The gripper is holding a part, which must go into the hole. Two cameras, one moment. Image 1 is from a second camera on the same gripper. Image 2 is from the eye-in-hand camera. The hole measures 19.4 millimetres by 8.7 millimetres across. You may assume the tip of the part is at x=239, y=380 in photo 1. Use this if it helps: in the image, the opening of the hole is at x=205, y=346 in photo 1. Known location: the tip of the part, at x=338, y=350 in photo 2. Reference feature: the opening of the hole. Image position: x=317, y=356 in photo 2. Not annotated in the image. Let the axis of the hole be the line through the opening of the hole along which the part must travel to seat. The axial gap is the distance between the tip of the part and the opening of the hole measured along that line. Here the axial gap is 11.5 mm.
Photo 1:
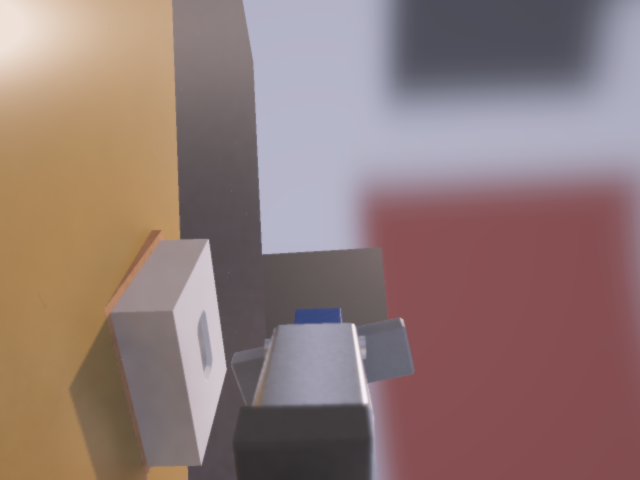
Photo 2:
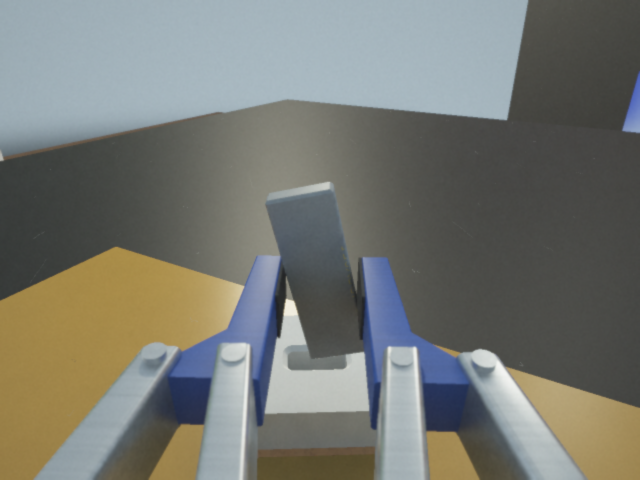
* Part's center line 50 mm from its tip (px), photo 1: x=402, y=346
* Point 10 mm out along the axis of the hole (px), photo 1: x=237, y=345
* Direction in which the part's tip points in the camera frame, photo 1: [-0.97, 0.22, 0.08]
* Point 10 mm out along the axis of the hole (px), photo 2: x=317, y=333
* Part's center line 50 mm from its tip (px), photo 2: x=300, y=198
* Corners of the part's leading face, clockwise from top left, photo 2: x=313, y=348, x=363, y=341, x=364, y=352, x=313, y=359
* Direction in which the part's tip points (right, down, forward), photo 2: [0.21, 0.85, 0.48]
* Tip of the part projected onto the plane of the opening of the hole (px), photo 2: x=337, y=378
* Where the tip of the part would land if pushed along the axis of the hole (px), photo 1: x=201, y=381

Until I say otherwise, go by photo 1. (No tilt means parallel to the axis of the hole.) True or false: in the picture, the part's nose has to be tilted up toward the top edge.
True

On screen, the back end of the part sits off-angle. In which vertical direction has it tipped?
Up

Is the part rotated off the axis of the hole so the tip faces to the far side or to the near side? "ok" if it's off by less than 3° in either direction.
Far side

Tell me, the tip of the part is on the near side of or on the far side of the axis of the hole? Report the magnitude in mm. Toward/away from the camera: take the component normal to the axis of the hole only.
Near side, 3.7 mm

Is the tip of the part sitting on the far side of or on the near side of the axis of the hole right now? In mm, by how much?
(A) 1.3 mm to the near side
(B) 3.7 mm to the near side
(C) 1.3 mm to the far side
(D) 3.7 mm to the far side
B

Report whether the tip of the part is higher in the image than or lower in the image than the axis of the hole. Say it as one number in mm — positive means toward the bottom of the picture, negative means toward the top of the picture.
10.7
